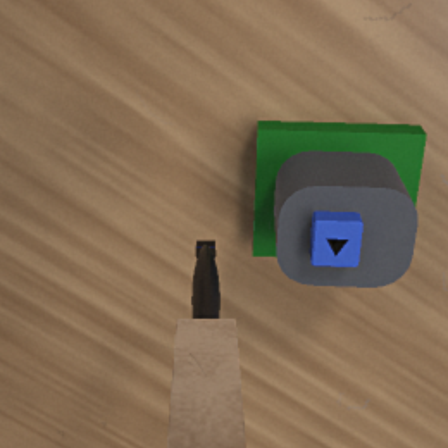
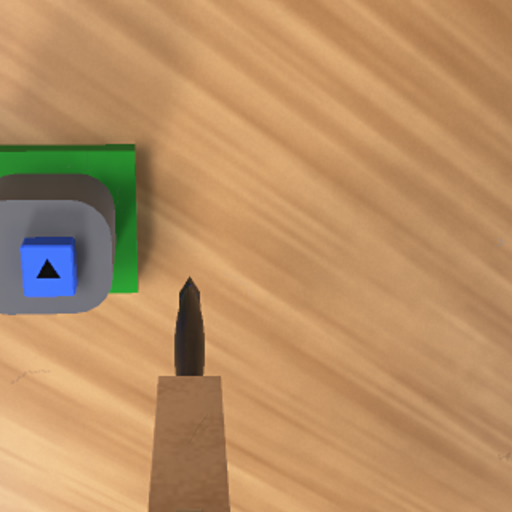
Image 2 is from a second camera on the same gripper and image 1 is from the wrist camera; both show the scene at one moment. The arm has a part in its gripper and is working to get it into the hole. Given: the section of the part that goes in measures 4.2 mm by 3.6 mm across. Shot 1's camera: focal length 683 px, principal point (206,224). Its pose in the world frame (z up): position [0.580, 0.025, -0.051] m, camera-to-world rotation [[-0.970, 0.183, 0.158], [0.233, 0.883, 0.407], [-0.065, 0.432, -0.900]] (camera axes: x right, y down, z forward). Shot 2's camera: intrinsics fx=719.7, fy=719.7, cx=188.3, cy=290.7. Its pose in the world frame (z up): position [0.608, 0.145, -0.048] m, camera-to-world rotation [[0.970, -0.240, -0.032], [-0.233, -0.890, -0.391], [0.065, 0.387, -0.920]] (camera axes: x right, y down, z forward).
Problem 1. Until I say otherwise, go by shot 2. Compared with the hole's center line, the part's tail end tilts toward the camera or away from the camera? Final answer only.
away
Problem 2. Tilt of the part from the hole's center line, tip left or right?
right
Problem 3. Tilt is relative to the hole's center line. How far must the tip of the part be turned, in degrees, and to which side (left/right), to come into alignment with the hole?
3 degrees, left
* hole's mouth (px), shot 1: (336,245)
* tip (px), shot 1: (205,245)
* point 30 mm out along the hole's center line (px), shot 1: (354,320)
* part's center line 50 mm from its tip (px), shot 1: (206,381)
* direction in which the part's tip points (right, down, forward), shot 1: [0.00, -0.37, 0.93]
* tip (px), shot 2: (189,286)
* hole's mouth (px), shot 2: (48,271)
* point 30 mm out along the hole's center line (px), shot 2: (27,336)
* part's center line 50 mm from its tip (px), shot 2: (189,444)
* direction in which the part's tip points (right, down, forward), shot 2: [0.00, -0.45, 0.89]
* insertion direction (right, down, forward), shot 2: [-0.07, -0.39, 0.92]
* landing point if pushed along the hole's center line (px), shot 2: (188,276)
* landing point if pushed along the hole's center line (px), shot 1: (207,234)
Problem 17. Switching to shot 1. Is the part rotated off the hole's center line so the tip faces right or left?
left
